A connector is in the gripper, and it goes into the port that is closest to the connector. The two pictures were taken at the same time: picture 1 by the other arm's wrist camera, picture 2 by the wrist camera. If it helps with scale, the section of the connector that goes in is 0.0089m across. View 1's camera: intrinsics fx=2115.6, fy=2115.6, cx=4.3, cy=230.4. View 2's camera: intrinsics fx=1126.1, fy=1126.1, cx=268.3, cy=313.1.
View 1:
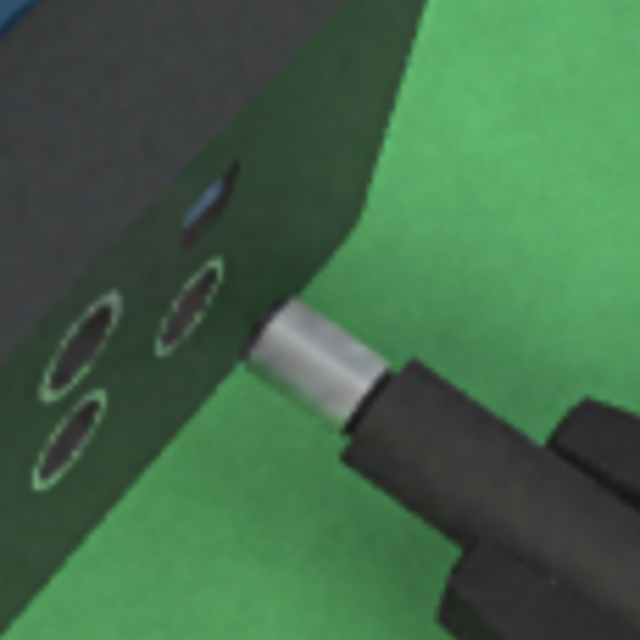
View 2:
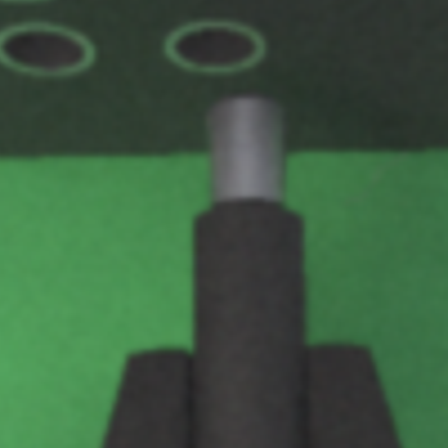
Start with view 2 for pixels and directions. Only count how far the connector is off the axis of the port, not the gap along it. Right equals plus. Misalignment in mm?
3.4 mm

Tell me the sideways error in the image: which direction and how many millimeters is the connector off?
Right, 3.4 mm

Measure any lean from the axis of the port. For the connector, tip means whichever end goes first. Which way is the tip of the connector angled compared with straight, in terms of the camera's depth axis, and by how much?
Toward the camera, 3°

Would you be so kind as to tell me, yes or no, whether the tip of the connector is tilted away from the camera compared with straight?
No
